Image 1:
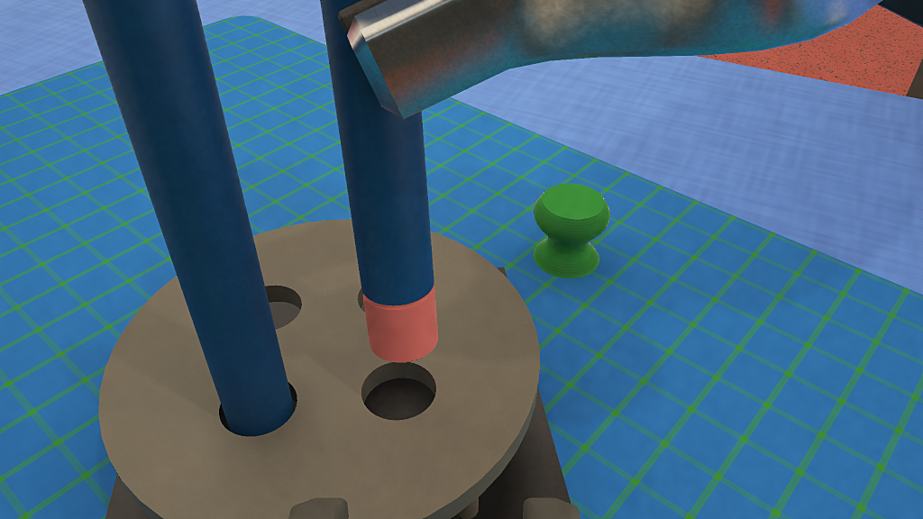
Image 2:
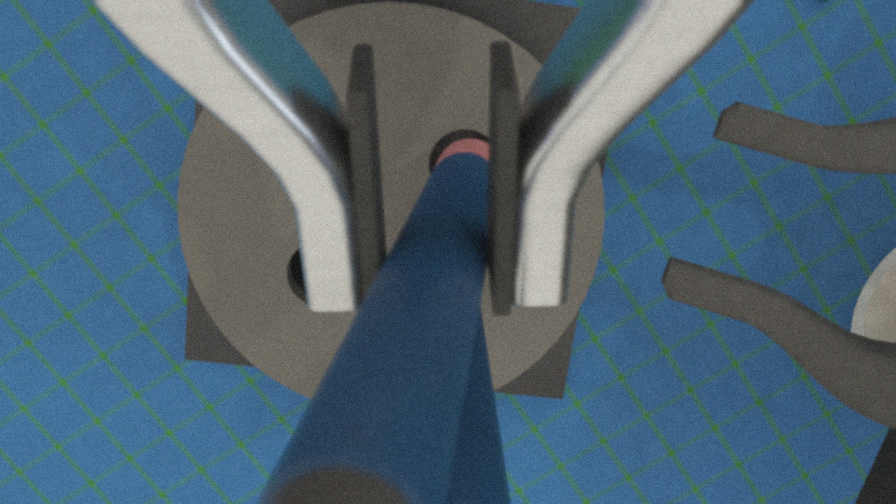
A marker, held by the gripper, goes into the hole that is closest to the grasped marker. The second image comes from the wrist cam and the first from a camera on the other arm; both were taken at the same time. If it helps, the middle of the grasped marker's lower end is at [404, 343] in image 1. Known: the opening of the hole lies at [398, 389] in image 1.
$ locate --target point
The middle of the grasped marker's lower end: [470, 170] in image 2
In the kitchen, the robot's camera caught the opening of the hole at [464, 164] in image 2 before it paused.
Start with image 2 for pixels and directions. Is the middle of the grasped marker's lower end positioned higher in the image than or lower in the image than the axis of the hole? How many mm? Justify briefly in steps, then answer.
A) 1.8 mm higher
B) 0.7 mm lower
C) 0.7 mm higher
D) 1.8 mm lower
Leading end at [470, 170], hole at [464, 164]
Gap along the axis ≈ 14.4 mm
Pushed straight in, it lands at [467, 156]
Its miss has a component of 8.1 px up in the image
Scale that way ≈ 4.51 px/mm
Offset = 8.1 / 4.51 = 1.8 mm
So: A
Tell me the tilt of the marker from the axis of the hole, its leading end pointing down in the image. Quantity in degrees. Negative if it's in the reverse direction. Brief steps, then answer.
Leading end at [470, 170]
50 mm back along its center line: [445, 242]
If it were straight, that would be at [485, 240]
The difference has a component of 3.0 px down in the image
At about 6.42 px/mm, that's 3.0 / 6.42 = 0.5 mm
Its tail end leans asin(0.5 / 50) = 1° that way, so its leading end points up in the image
So: -1
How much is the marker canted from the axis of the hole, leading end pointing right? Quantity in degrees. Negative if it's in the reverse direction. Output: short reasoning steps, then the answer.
Leading end at [470, 170]
50 mm back along its center line: [445, 242]
If it were straight, that would be at [485, 240]
The difference has a component of 39.5 px left
At about 6.69 px/mm, that's 39.5 / 6.69 = 5.9 mm
Its tail end leans asin(5.9 / 50) = 7° that way, so its leading end points right
So: +7
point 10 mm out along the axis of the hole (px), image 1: [396, 357]
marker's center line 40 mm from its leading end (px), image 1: [384, 158]
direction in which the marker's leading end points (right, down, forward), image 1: [0.04, 0.83, 0.56]
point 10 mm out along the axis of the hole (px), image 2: [466, 174]
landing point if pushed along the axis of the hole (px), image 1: [407, 390]
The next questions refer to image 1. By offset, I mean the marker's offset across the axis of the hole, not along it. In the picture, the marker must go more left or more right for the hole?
More left
